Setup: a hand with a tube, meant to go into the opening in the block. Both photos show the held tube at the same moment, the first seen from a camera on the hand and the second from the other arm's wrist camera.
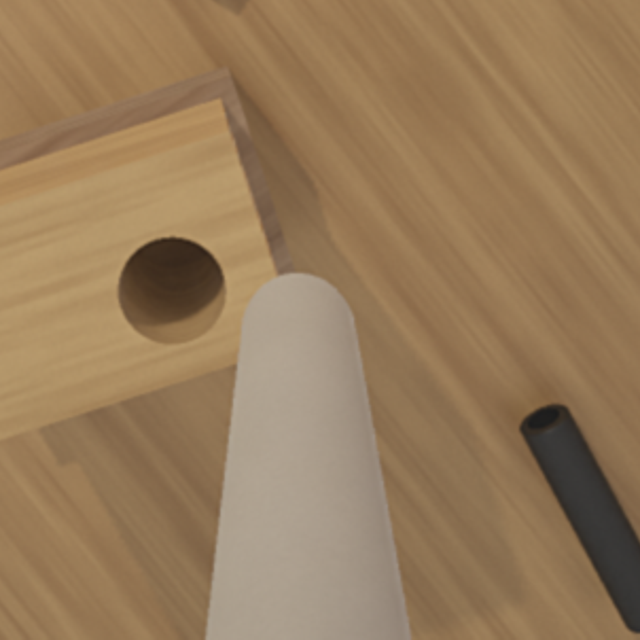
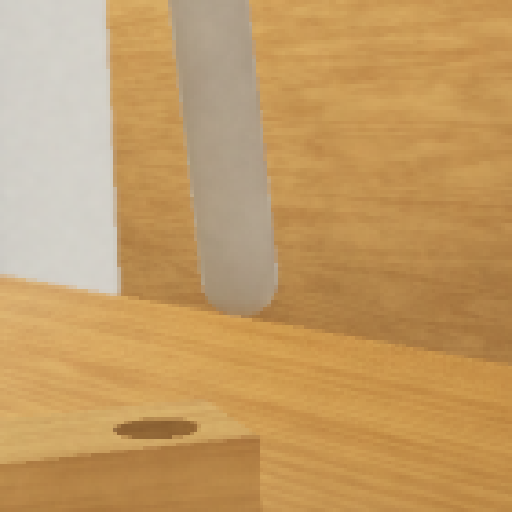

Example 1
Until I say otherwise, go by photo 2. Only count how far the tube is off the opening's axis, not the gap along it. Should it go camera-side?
Yes.

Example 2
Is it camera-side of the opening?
No.

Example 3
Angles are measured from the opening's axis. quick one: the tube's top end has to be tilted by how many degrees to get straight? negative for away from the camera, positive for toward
-2°

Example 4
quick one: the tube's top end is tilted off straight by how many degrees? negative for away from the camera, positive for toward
+2°

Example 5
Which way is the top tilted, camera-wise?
Toward the camera.

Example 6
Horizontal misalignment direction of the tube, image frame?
right

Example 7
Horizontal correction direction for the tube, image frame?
left

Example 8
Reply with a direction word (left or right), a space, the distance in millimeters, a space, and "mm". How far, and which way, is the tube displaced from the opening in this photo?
right 18 mm

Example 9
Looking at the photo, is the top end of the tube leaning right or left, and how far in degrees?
Left, 5°

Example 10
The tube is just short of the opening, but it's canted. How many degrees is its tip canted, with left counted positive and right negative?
-5°

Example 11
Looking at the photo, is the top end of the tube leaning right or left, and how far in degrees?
Left, 5°
